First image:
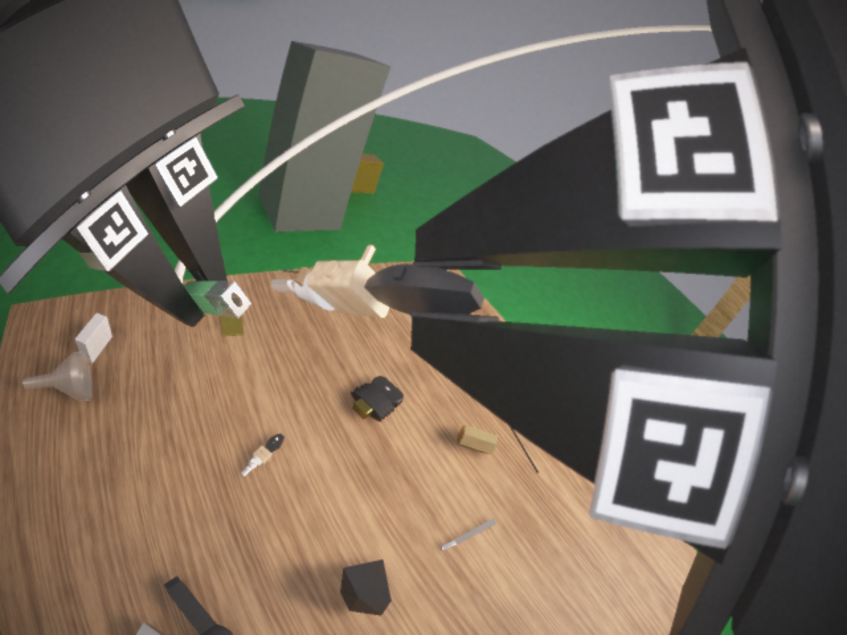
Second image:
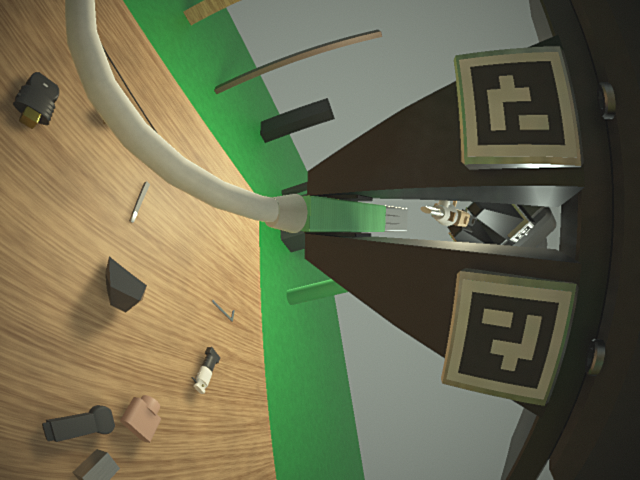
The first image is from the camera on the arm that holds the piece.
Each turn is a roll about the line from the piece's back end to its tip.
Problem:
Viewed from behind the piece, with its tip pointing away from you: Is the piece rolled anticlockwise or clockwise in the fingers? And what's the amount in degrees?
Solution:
31 degrees clockwise
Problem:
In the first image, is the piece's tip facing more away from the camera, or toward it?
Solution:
away
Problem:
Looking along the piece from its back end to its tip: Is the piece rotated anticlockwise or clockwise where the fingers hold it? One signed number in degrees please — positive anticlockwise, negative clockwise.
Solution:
-31
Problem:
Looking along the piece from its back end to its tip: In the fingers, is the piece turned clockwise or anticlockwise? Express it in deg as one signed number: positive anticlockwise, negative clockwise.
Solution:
-31
